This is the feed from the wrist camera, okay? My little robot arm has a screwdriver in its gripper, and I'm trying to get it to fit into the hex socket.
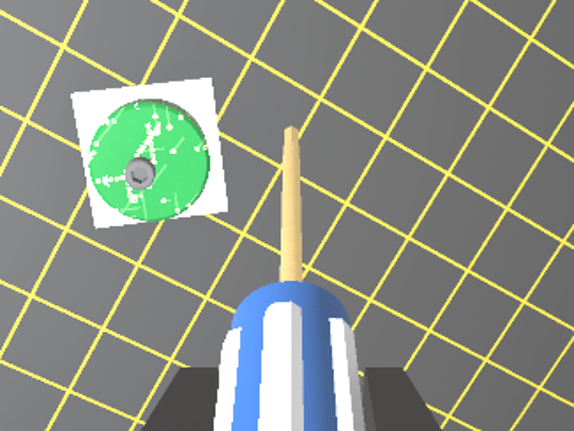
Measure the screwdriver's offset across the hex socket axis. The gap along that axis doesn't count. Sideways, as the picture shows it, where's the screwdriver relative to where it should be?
Too far right
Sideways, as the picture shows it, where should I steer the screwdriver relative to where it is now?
Further left
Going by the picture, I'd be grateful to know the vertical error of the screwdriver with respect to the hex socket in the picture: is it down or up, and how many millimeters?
Up, 10.5 mm
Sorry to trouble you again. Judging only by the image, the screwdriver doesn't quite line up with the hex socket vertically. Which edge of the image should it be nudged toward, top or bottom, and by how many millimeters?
Bottom, 10.5 mm
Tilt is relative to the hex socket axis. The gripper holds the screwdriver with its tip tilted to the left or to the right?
The tip is tilted to the right.
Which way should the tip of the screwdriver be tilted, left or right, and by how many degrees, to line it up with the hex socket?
Left, 7.5 degrees
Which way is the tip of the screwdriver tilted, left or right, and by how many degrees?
Right, 7.5 degrees
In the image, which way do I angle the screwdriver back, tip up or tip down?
Tip down
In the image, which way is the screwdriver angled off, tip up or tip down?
Tip up
